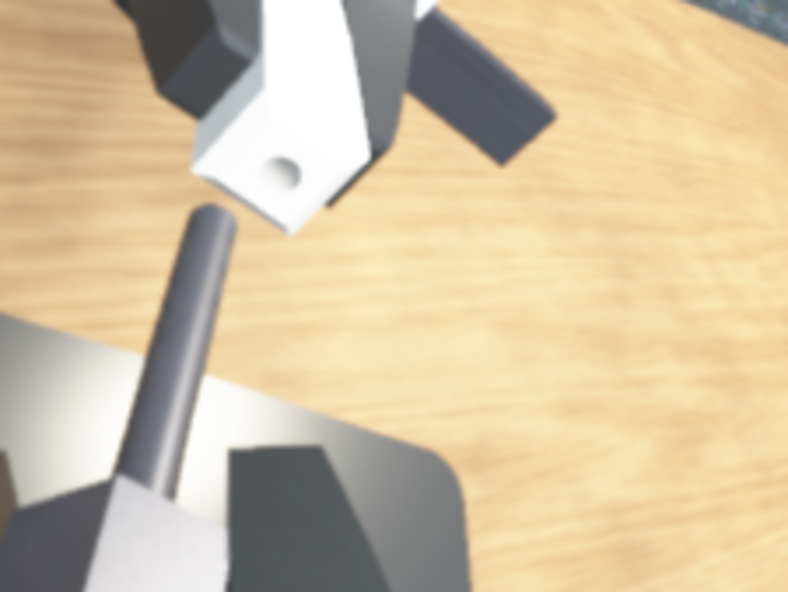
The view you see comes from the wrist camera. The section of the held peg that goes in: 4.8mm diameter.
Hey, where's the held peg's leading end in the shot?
[212, 223]

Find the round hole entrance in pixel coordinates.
[279, 175]

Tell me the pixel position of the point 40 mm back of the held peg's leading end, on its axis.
[131, 533]

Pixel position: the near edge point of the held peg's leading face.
[212, 201]

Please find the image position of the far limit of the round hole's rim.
[278, 195]

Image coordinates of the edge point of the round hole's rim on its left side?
[255, 175]

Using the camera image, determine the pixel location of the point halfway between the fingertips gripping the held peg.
[120, 492]

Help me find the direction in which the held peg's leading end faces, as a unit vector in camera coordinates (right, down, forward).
[0.10, -0.68, 0.73]

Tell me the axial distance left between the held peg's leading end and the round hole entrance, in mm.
18.5 mm

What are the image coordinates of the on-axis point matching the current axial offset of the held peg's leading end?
[282, 274]

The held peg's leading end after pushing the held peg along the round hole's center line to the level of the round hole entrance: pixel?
[217, 129]

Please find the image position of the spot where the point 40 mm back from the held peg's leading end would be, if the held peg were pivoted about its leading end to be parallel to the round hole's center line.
[195, 562]

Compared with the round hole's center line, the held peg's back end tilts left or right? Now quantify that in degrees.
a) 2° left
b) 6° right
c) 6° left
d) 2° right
c

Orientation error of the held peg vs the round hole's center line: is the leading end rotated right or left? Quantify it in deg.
Right, 6°

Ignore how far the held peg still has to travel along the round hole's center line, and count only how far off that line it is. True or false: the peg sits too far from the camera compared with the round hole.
False

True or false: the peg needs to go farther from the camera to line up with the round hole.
True

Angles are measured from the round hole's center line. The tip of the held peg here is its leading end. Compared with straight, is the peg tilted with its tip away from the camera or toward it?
It's tilted with its tip away from the camera.

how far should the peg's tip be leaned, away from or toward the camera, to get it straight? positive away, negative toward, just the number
-4°

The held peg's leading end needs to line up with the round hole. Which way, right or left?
Right
